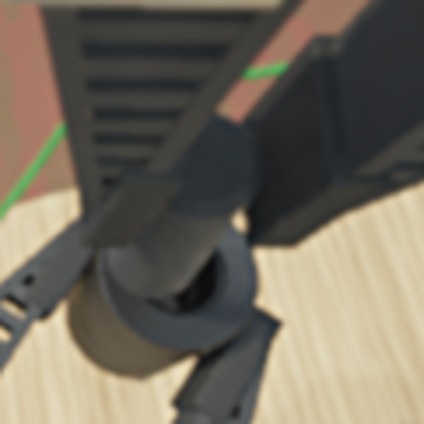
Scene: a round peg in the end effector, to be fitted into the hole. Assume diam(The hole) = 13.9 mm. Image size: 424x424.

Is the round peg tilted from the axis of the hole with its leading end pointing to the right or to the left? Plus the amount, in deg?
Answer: right, 8°
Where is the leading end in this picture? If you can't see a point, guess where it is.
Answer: [150, 259]
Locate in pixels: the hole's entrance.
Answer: [180, 271]
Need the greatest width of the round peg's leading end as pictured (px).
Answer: 69 px
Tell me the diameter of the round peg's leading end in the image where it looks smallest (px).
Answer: 63 px
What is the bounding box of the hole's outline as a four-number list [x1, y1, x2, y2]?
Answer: [139, 232, 221, 311]
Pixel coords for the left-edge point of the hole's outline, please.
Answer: [139, 271]
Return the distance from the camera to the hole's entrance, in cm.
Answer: 14.3 cm
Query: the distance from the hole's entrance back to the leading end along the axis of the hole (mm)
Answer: 6.4 mm
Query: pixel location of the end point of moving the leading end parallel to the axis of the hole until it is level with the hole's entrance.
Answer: [139, 270]
